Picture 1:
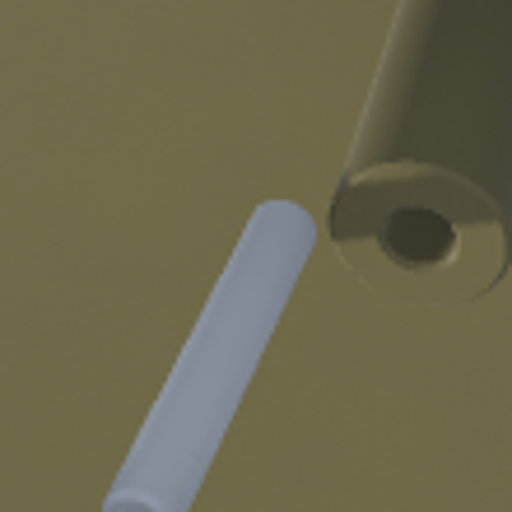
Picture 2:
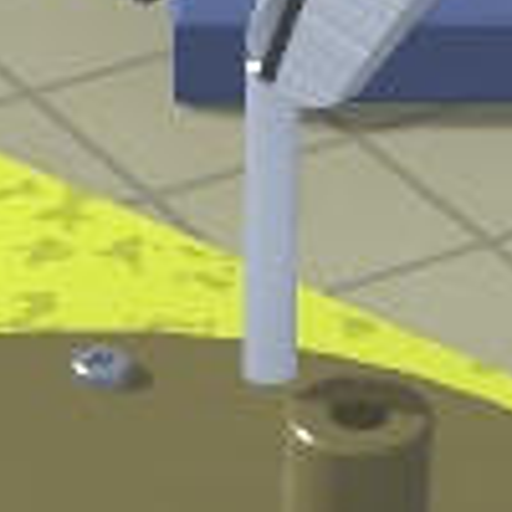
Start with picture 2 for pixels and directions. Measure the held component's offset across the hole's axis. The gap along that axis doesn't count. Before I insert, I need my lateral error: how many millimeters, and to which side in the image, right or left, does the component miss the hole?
7 mm, left
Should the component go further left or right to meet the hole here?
right
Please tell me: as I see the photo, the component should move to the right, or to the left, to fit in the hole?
To the right
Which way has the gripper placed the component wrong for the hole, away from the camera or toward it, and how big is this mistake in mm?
Away from the camera, 4 mm.
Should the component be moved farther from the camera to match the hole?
No
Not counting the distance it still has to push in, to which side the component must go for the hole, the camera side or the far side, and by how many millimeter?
To the camera side, 4 mm.
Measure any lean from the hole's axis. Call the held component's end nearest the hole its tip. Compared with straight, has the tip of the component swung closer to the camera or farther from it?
closer
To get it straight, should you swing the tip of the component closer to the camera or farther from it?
farther
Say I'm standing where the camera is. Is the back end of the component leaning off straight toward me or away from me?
Away
